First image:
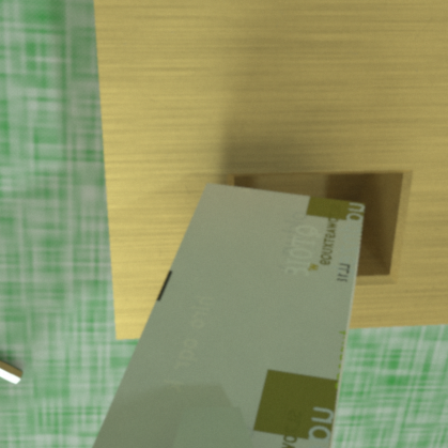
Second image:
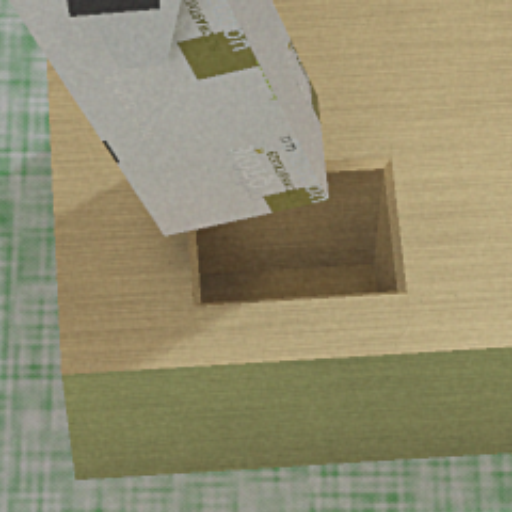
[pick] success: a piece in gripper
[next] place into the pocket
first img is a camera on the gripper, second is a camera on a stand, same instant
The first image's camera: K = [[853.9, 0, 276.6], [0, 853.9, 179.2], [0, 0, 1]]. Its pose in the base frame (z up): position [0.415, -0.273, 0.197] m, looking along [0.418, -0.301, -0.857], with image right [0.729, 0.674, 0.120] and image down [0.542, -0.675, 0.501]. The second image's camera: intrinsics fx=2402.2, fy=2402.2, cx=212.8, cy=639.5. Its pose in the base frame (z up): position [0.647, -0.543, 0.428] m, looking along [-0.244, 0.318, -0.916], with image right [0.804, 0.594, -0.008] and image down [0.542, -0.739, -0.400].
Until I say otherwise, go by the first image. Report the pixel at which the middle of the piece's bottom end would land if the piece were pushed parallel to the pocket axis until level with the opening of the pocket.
(275, 206)

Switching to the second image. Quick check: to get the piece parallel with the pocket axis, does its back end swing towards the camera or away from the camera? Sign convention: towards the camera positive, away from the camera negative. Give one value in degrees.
-5

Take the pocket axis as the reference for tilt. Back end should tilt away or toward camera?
away

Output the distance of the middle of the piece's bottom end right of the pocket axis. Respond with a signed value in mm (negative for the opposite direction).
-10

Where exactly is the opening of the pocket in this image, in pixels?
(293, 230)

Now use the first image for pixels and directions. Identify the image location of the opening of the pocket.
(316, 231)

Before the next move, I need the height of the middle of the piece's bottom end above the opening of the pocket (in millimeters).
12 mm

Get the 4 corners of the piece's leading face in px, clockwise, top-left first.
(206, 182), (364, 203), (354, 289), (207, 268)

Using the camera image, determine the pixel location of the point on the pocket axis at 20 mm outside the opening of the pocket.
(332, 286)

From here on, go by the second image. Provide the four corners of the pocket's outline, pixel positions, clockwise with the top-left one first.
(191, 175), (384, 163), (398, 286), (201, 298)

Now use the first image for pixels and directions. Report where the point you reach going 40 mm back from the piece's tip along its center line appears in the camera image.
(243, 382)

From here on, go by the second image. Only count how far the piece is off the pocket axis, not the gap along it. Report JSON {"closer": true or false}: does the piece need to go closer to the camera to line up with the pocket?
{"closer": true}

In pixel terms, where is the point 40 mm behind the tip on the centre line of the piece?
(176, 52)

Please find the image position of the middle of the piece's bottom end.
(241, 166)

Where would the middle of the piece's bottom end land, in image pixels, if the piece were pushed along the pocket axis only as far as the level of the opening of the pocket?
(241, 202)

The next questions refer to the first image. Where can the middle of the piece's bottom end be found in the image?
(282, 237)

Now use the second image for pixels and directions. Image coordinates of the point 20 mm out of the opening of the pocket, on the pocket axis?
(296, 169)

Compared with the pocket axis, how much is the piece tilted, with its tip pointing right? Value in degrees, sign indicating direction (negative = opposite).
16

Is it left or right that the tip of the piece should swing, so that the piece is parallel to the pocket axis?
Left

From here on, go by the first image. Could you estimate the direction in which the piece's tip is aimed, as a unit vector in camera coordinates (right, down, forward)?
[0.17, -0.54, 0.82]

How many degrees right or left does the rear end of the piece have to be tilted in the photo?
17° right.

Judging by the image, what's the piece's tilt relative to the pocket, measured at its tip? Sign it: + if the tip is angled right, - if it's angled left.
17°

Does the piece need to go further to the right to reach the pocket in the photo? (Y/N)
Y

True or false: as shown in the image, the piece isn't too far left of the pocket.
False
